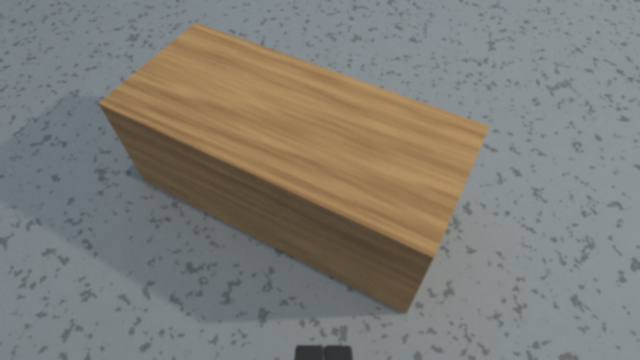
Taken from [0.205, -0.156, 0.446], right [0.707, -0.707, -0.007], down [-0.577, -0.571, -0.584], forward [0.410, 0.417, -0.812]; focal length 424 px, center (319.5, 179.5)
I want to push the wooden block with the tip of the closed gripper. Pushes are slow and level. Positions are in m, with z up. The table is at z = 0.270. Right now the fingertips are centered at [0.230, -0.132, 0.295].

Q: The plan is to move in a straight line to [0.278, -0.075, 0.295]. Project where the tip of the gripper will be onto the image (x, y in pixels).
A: [308, 180]

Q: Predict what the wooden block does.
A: It slides, and turns counterclockwise by about 20° (seen from above).

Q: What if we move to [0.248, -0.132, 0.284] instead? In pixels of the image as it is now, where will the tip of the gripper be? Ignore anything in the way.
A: [356, 329]

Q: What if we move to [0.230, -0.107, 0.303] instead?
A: [273, 299]

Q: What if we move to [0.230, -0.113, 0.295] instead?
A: [286, 318]
